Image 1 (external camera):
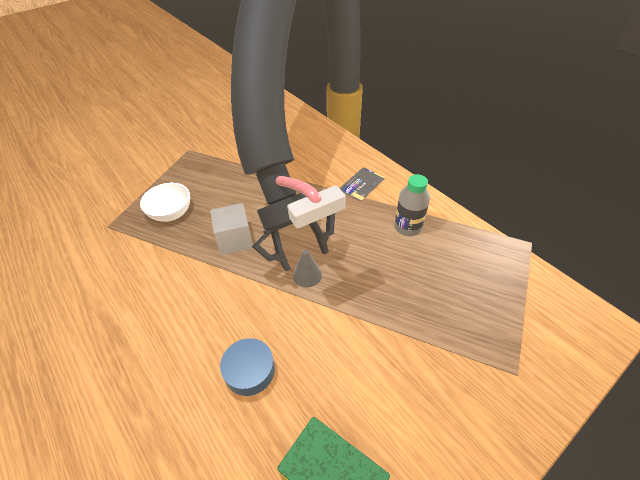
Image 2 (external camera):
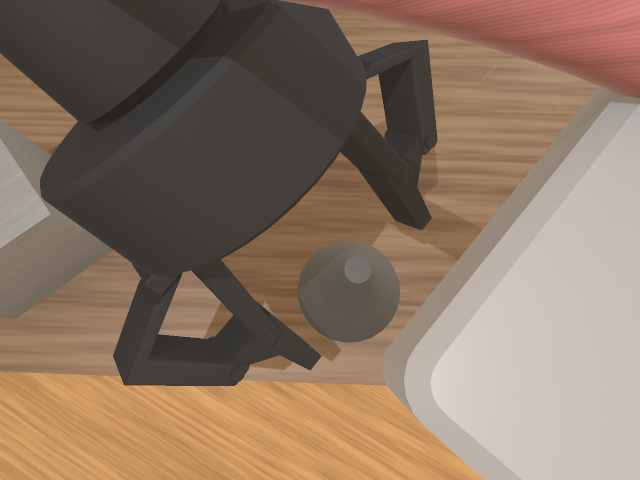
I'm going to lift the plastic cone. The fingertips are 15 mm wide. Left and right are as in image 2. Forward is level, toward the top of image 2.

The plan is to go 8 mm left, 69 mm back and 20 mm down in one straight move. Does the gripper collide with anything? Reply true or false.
true
